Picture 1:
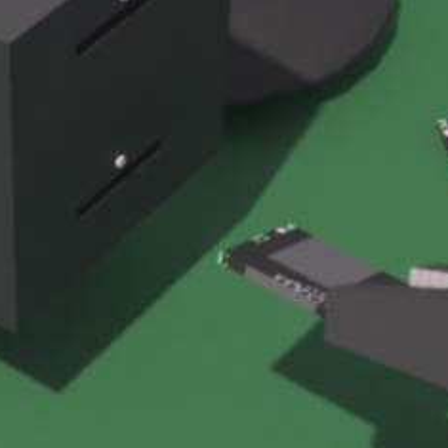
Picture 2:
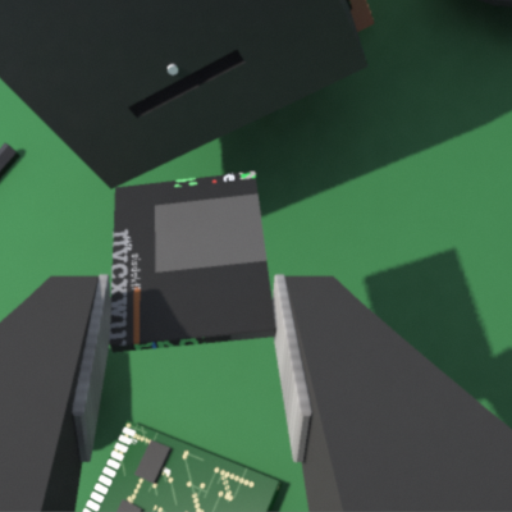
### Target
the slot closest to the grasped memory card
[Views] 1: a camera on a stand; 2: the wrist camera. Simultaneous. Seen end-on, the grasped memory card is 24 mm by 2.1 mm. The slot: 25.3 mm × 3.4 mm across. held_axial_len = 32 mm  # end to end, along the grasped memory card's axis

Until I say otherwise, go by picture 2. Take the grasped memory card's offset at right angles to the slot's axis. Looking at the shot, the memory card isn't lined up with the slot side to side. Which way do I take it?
Right

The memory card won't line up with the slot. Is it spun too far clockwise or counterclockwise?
It's spun 24° too far clockwise.

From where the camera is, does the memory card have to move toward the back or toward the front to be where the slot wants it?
back

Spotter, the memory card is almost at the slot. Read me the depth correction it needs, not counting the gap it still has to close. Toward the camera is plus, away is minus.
-1.7 mm

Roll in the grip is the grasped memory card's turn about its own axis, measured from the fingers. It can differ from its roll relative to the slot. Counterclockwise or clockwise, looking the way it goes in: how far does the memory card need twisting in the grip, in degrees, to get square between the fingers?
clockwise, 7 degrees

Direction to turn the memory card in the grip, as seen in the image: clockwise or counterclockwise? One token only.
clockwise

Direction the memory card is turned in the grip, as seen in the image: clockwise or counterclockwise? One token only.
counterclockwise
